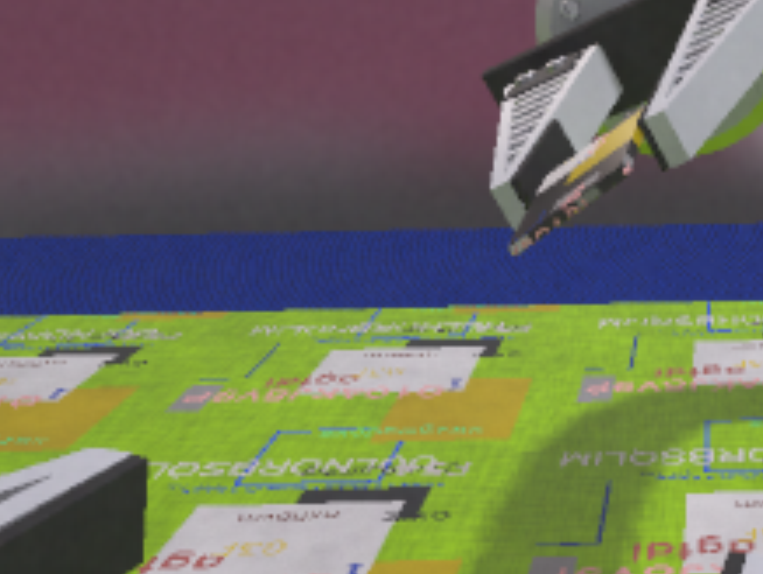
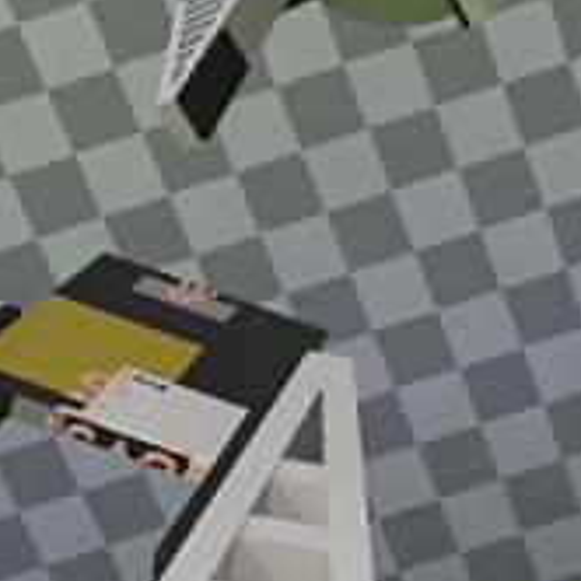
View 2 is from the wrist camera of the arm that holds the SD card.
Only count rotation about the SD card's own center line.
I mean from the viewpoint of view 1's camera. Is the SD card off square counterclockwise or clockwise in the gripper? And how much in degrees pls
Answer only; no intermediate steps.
11 degrees counterclockwise
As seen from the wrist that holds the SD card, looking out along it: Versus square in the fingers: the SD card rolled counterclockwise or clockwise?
Clockwise
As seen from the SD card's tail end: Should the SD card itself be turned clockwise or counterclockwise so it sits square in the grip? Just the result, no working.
Counterclockwise
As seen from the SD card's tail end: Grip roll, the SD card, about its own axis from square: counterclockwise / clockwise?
Clockwise
